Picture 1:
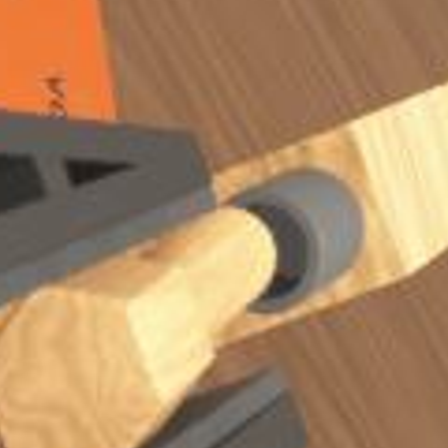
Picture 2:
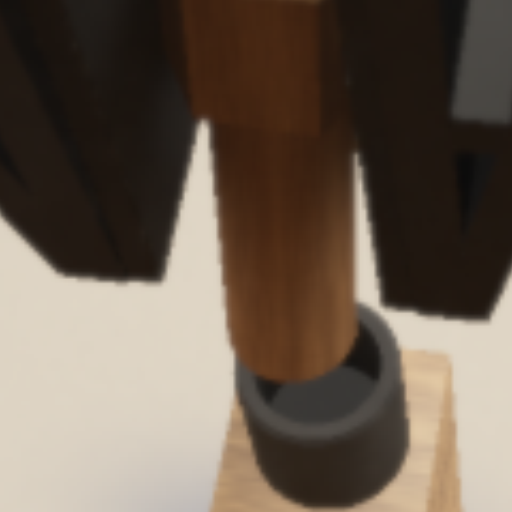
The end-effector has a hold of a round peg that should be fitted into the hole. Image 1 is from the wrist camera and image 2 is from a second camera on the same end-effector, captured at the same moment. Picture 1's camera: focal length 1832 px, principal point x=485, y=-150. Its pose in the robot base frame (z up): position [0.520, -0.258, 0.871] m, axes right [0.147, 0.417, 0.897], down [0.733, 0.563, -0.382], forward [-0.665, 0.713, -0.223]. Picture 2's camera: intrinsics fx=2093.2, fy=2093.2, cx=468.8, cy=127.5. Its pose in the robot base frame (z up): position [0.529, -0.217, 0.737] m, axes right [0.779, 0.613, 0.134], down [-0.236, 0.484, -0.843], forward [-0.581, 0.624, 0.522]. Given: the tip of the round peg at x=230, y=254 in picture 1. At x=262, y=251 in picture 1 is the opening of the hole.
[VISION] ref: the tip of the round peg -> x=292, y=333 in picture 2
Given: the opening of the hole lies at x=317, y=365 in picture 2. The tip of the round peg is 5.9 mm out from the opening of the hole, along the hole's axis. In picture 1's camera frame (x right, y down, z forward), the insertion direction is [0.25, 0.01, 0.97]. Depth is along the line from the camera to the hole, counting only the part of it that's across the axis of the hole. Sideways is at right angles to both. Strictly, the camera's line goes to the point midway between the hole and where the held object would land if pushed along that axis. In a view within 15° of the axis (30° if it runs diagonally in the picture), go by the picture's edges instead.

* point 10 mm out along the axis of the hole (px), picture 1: x=222, y=273
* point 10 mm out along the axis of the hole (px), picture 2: x=304, y=301
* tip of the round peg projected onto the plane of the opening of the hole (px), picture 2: x=300, y=369
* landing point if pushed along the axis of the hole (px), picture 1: x=253, y=241

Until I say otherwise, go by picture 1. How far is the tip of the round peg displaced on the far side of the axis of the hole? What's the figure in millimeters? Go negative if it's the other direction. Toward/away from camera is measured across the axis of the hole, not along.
0.4

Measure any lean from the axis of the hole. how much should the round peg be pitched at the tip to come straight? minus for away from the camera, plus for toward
+6.2°

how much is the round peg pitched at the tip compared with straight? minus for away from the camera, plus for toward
-6.2°

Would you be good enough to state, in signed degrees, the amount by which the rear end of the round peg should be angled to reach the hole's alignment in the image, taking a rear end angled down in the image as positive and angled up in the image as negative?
-3.6°

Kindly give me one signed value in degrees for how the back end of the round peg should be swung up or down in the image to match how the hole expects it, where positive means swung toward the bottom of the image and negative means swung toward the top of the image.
-3.6°

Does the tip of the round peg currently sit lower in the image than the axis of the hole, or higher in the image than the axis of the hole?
higher

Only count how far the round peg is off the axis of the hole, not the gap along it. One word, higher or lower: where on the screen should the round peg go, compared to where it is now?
lower

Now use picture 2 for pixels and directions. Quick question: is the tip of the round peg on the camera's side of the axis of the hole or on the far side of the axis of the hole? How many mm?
camera's side, 0.1 mm
